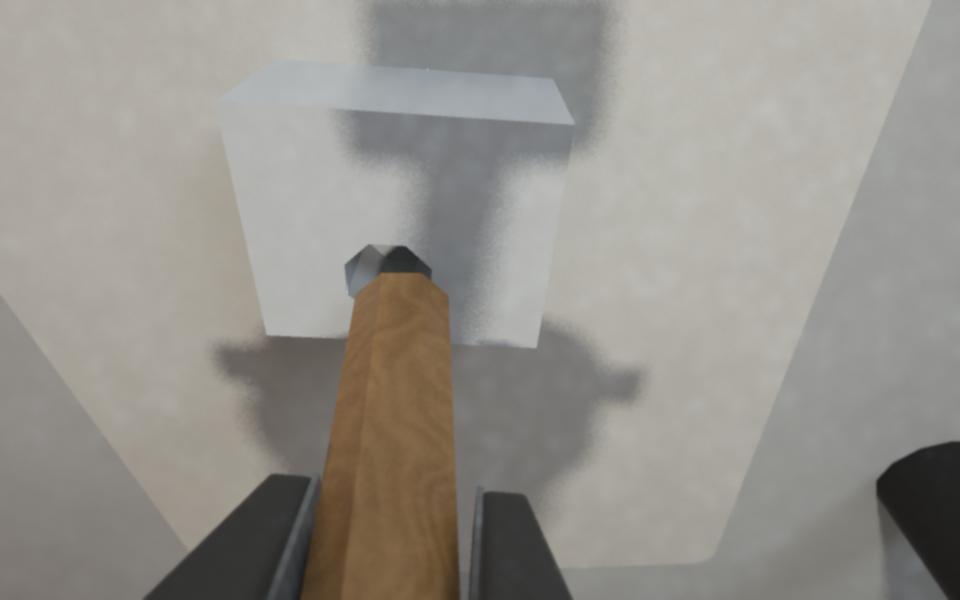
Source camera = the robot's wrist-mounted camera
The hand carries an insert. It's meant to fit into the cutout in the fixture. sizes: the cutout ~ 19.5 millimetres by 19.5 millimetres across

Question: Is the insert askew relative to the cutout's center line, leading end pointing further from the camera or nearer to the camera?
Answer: Nearer
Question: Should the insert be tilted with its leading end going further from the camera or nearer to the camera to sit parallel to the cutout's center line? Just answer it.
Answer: Further
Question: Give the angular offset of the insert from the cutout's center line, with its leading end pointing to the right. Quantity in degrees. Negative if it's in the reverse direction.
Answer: -5
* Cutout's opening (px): (388, 281)
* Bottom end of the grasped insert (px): (402, 309)
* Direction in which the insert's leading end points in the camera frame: [-0.07, -0.63, 0.77]
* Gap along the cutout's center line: 10.0 mm
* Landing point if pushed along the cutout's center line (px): (407, 283)
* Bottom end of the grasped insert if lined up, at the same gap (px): (382, 308)
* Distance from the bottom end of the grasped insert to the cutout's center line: 4.3 mm
